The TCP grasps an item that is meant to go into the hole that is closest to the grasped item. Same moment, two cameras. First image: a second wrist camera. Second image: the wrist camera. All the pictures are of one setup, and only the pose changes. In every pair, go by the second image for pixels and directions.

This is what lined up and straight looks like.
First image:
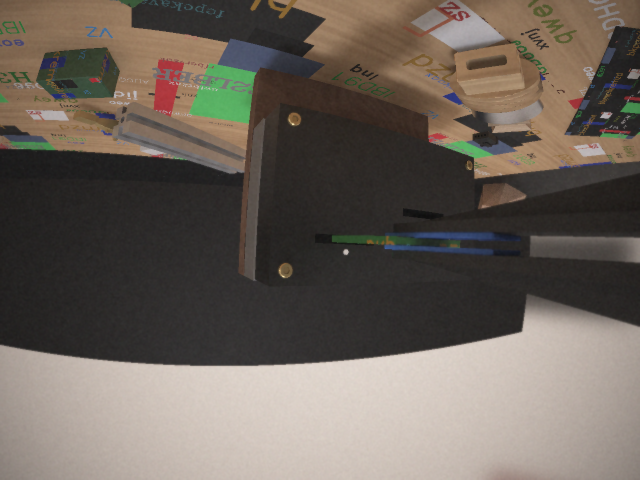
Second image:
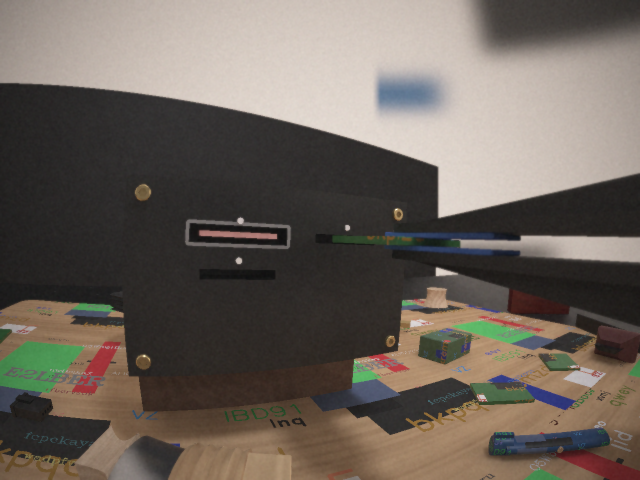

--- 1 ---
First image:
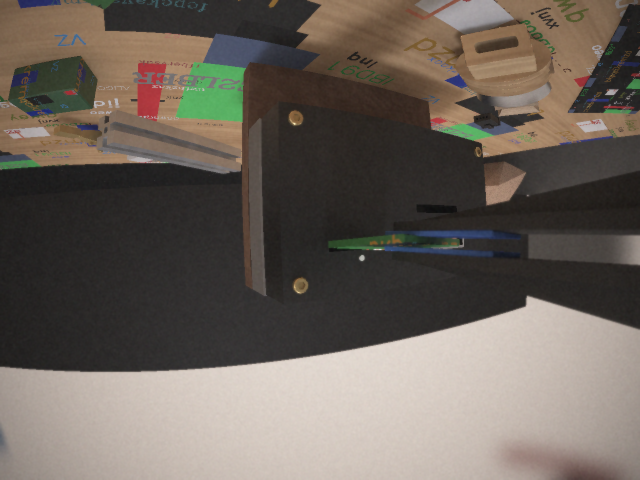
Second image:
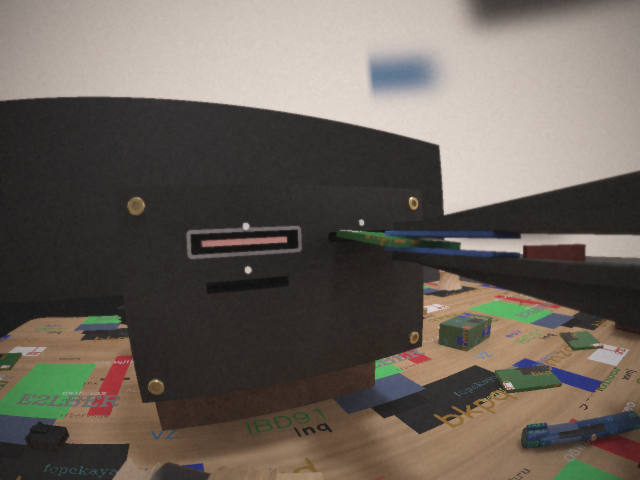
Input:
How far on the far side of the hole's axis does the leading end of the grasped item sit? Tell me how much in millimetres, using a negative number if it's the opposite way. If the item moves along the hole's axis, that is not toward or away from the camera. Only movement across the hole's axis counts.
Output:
2
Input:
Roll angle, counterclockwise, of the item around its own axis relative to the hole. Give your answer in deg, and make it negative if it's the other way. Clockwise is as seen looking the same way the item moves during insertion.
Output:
-5.2
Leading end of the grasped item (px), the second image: (368, 234)
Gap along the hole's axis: 1 mm

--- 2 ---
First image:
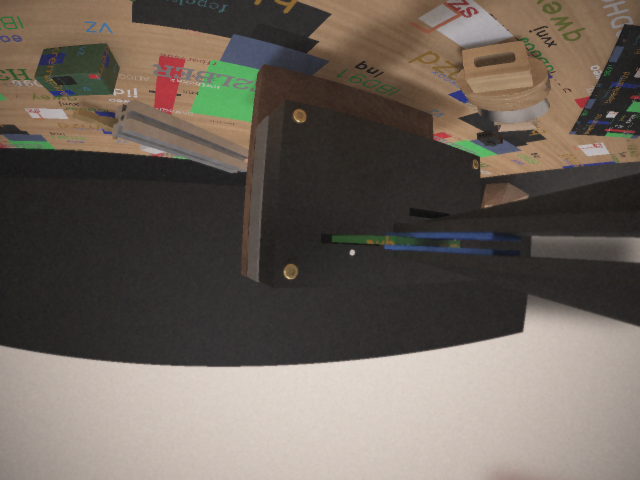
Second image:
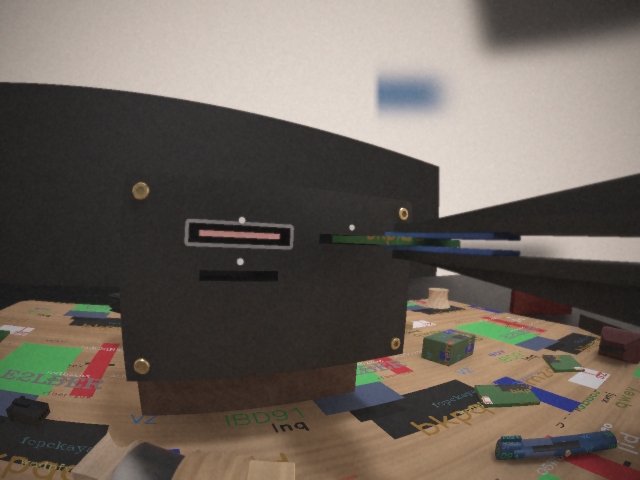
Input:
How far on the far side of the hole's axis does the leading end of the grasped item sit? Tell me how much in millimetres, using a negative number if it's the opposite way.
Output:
0
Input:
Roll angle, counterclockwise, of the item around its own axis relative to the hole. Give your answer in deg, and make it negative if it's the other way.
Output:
0.0
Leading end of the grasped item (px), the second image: (363, 240)
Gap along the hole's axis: 7 mm
